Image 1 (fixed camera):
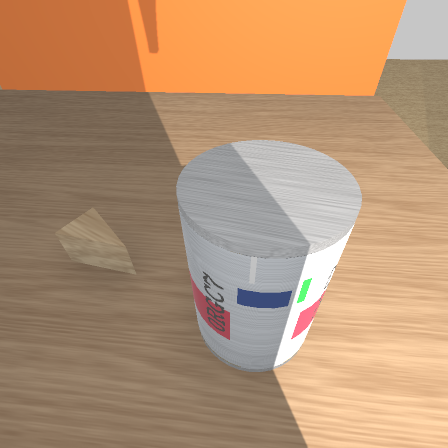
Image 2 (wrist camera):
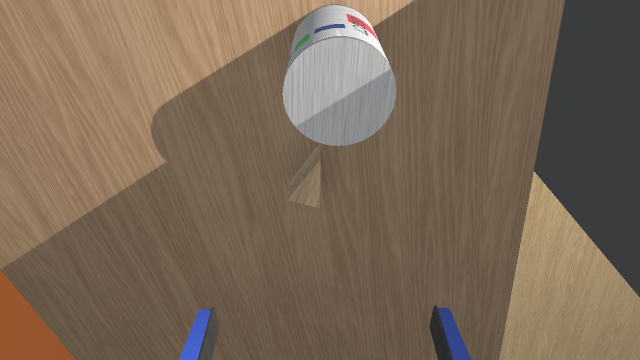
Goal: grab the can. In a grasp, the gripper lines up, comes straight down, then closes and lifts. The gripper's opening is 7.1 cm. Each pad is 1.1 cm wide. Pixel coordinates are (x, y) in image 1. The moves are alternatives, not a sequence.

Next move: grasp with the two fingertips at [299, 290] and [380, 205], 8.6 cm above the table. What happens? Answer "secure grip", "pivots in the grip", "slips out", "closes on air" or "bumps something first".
bumps something first

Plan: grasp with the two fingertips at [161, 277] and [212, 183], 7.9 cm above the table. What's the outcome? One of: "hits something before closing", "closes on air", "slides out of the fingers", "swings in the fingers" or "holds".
slides out of the fingers
